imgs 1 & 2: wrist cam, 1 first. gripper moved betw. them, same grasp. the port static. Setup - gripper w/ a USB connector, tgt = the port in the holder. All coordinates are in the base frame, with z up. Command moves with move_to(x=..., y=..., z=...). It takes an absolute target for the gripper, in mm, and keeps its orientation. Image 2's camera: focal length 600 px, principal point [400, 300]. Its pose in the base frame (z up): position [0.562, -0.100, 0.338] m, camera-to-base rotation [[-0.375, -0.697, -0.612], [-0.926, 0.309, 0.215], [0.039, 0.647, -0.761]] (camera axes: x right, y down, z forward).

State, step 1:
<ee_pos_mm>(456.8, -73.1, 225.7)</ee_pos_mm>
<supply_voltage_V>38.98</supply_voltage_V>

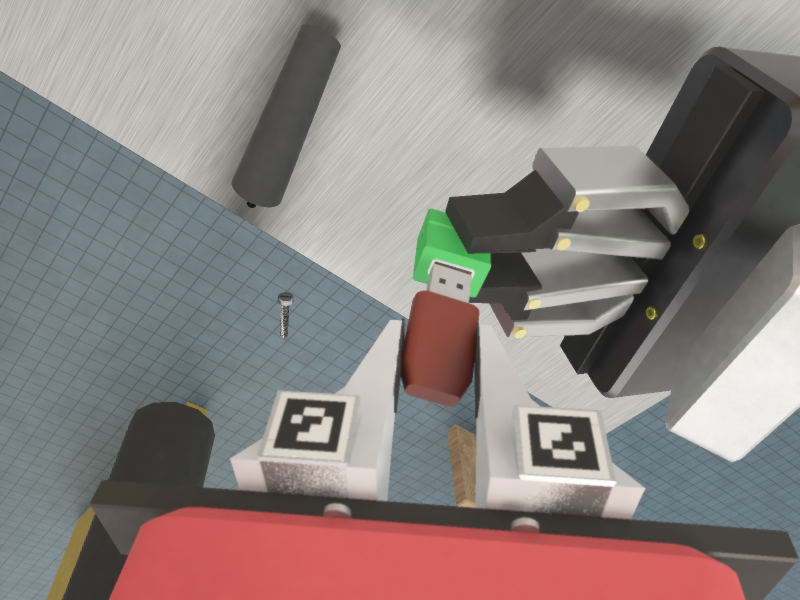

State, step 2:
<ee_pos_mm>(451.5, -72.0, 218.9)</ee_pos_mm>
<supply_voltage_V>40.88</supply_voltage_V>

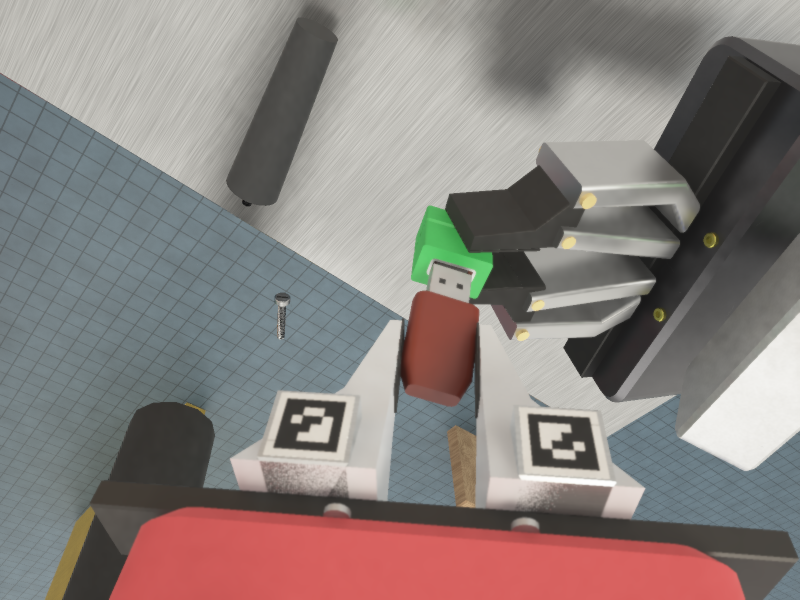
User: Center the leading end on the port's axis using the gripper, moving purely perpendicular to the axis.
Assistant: move_to(x=449.6, y=-71.4, z=218.9)

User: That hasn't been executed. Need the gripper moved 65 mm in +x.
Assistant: move_to(x=516.5, y=-72.0, z=218.9)

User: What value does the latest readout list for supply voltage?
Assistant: 40.88 V
